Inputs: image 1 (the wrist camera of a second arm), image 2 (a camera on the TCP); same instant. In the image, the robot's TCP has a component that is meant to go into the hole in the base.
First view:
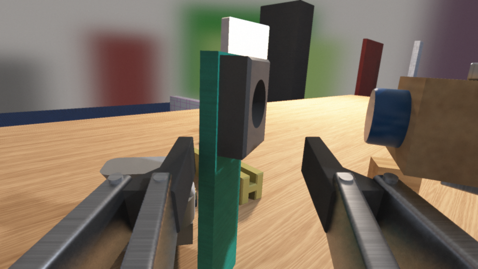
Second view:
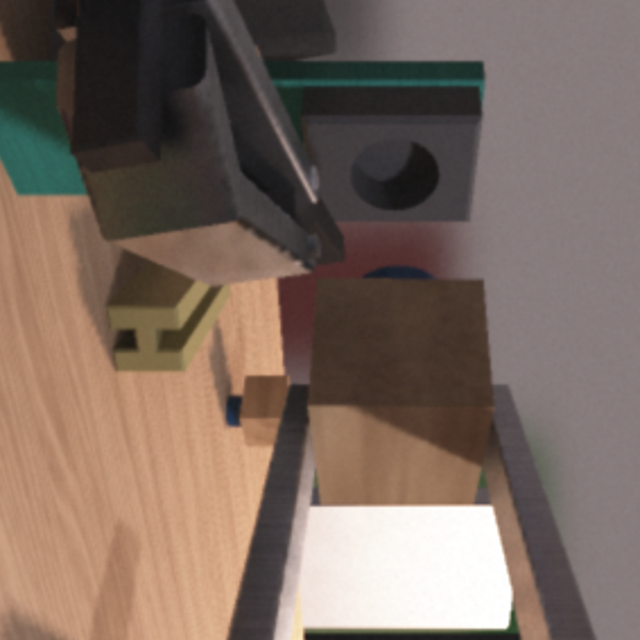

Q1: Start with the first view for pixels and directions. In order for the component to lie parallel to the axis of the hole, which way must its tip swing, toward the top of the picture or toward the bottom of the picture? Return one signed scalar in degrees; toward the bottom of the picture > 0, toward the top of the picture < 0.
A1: +1
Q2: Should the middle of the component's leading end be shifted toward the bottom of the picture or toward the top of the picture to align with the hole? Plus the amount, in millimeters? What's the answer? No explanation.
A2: 0.4 mm up
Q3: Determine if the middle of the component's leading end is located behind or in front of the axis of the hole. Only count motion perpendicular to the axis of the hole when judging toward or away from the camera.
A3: in front
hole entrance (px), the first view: (259, 104)
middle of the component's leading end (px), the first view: (369, 115)
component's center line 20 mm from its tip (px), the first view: (426, 122)
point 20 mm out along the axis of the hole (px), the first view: (301, 108)
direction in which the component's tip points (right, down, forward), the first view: [-0.94, -0.14, 0.32]
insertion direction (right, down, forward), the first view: [-0.94, -0.13, 0.32]
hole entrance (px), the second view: (394, 176)
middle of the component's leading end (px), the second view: (398, 299)
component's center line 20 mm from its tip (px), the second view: (398, 370)
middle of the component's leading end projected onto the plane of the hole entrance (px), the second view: (396, 160)
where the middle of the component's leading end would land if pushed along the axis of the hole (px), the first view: (256, 104)
